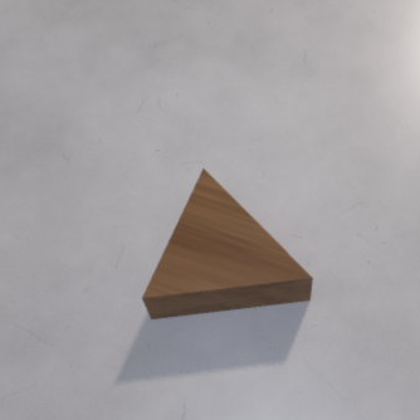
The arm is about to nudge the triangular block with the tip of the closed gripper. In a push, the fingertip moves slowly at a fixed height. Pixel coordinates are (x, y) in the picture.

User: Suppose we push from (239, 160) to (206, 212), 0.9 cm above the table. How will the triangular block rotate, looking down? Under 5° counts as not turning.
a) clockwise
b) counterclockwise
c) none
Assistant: b
